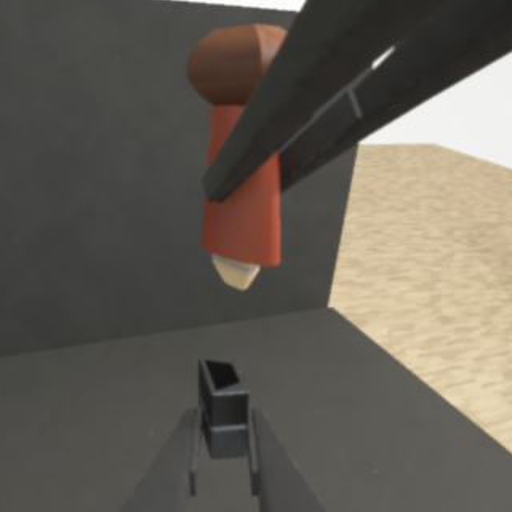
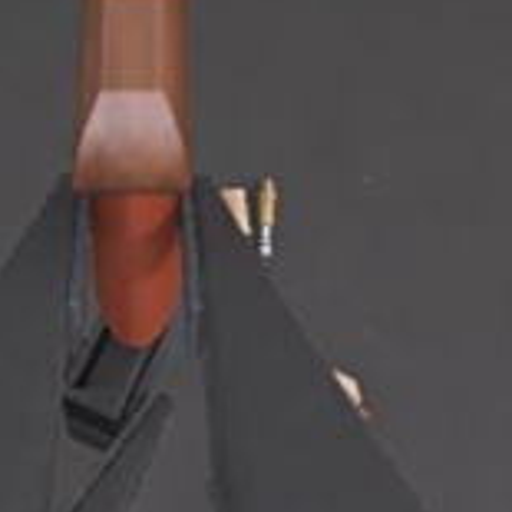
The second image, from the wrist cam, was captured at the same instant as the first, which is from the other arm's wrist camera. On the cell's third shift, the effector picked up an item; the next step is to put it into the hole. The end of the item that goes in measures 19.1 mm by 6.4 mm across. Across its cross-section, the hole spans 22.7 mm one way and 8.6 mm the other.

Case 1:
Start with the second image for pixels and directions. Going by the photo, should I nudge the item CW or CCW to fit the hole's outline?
Nudge it 24° CW.
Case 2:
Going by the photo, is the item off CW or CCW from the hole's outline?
It's off 24° CCW.
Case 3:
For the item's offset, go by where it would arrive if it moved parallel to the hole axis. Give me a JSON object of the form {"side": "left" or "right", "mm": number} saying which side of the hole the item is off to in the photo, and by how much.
{"side": "right", "mm": 4.6}
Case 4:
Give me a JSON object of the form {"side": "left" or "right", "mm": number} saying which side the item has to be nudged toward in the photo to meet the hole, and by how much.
{"side": "left", "mm": 4.6}
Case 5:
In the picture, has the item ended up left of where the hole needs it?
No
